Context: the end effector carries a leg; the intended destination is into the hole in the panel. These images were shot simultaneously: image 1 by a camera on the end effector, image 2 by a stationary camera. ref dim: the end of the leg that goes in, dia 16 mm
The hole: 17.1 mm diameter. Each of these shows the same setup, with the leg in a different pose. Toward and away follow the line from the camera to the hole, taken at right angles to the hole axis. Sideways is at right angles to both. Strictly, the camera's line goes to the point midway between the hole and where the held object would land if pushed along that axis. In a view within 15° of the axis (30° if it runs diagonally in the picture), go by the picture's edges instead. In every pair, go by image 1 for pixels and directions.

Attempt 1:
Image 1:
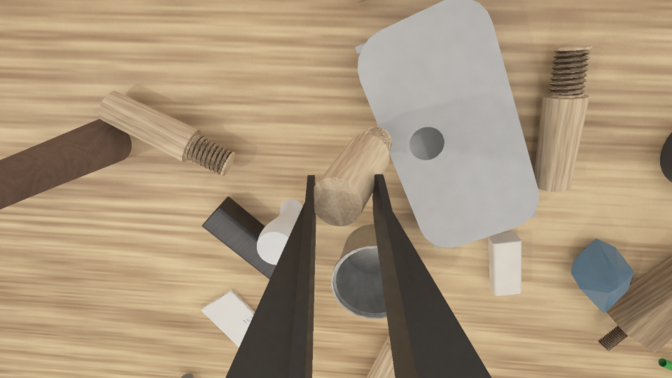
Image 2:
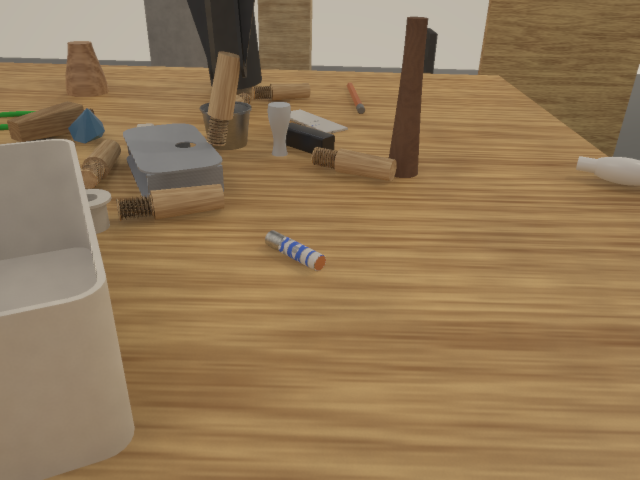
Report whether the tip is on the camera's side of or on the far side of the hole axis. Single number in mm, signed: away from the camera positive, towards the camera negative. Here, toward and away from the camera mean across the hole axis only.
-10.8
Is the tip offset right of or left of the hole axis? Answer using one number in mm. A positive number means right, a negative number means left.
-22.7
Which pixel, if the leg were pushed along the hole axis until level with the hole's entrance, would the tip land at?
x=376, y=140
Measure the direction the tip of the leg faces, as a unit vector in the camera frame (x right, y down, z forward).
[0.28, -0.39, 0.88]

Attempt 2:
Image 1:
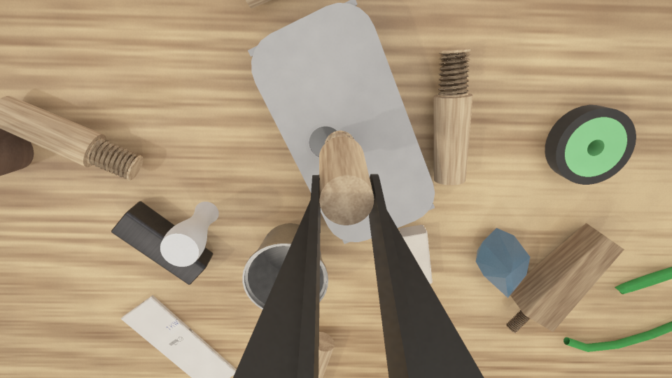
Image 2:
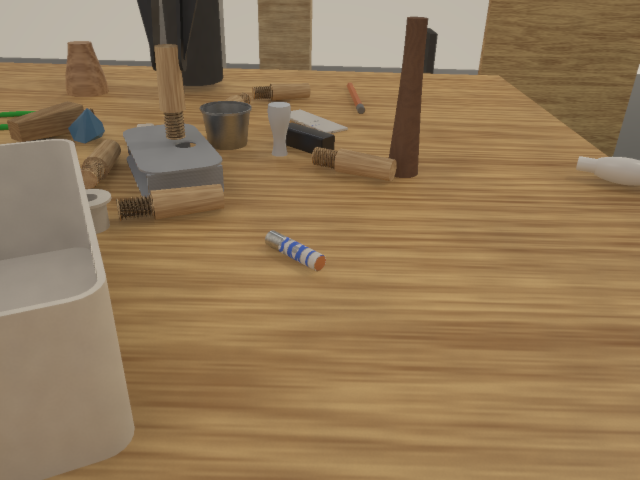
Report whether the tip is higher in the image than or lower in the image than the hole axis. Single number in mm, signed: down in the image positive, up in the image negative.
-0.1
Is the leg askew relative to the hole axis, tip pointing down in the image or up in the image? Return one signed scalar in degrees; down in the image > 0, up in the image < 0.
0
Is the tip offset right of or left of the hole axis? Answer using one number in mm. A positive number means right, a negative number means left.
7.2
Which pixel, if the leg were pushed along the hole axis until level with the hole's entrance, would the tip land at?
x=339, y=142
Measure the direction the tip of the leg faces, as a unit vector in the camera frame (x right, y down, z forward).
[-0.02, -0.36, 0.93]

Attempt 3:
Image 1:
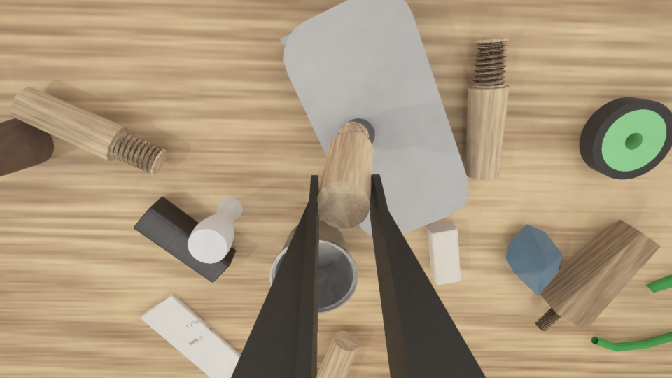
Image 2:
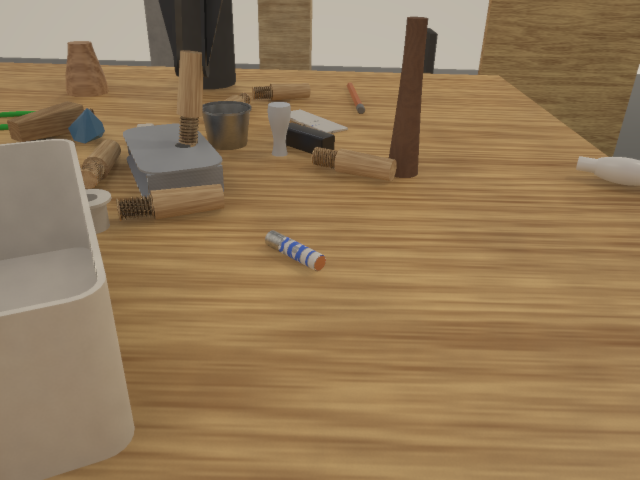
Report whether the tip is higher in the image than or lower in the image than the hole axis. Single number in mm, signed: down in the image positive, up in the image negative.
0.2
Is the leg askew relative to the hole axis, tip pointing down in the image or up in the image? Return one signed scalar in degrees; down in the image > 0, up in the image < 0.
-5
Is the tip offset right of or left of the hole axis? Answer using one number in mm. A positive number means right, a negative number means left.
-2.4
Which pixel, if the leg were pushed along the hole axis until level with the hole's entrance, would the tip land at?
x=353, y=136
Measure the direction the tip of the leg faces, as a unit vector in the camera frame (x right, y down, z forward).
[0.09, -0.44, 0.89]

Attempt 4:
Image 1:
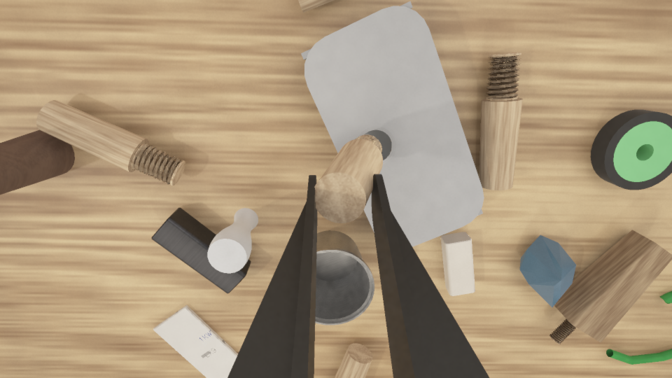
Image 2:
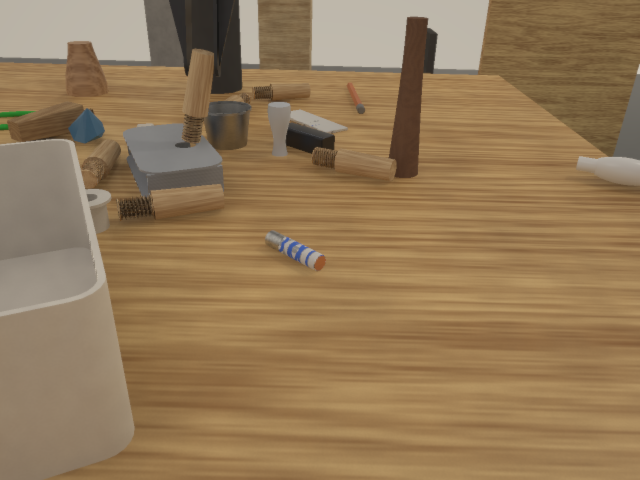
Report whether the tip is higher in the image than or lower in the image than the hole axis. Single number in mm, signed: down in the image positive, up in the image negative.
0.6
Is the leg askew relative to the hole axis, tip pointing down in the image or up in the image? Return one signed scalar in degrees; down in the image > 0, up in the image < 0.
0
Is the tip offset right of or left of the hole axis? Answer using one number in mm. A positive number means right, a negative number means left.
-4.7
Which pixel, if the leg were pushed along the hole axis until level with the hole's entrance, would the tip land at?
x=366, y=148
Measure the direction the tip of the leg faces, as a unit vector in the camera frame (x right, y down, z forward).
[0.20, -0.32, 0.92]

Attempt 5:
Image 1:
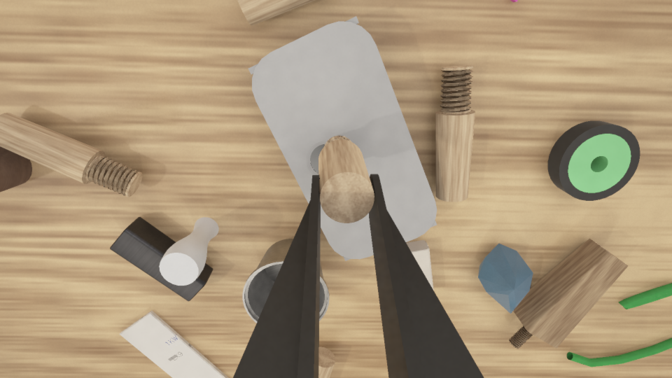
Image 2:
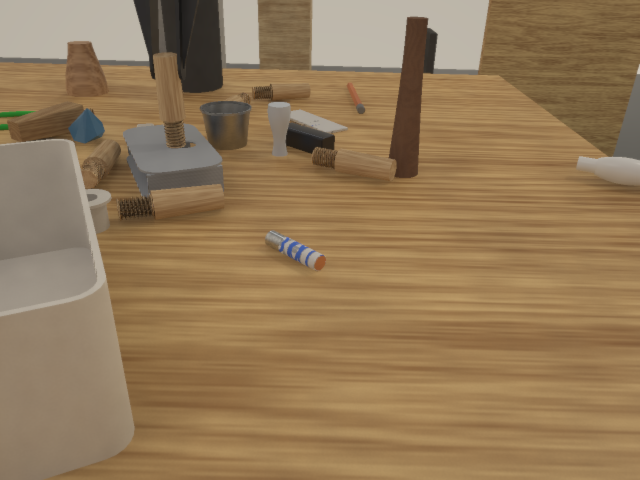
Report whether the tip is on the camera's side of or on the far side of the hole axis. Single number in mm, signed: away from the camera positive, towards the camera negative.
-5.2
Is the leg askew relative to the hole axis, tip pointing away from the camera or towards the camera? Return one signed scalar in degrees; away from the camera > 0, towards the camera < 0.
2
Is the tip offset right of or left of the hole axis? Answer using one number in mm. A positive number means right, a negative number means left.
6.4
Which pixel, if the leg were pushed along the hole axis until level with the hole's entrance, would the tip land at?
x=338, y=150
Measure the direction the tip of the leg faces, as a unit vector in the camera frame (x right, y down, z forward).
[-0.03, -0.32, 0.95]
